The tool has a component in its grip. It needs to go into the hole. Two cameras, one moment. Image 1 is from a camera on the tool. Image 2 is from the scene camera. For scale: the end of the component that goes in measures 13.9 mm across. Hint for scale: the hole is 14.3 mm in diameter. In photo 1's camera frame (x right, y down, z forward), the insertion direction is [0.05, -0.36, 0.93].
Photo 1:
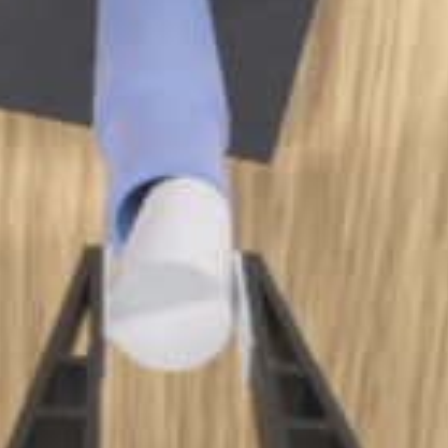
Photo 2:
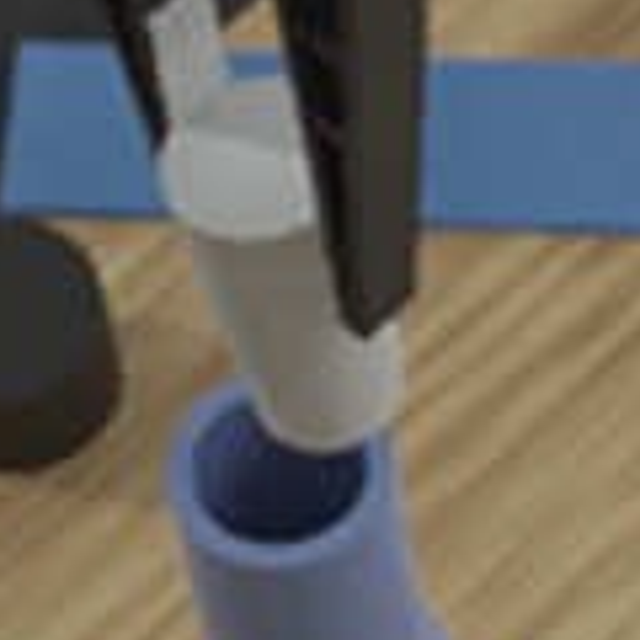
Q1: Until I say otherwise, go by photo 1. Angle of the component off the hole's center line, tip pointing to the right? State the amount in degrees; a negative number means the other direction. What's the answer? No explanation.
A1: 6
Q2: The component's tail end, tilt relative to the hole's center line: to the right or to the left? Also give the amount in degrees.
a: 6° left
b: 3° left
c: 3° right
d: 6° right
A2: a
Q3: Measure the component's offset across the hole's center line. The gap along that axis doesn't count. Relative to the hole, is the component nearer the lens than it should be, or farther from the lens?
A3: Nearer
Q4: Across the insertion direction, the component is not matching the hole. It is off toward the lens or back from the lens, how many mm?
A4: Toward the lens, 4 mm.
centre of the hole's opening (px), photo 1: [167, 222]
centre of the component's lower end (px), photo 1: [185, 216]
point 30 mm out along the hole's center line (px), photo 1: [173, 325]
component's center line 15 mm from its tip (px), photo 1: [177, 265]
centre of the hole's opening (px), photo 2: [279, 467]
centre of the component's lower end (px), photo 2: [329, 388]
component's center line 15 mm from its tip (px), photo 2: [293, 270]
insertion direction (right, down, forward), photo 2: [0.05, 0.40, 0.92]
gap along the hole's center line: 8 mm
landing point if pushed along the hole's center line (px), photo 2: [340, 443]
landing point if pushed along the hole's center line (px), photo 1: [183, 192]
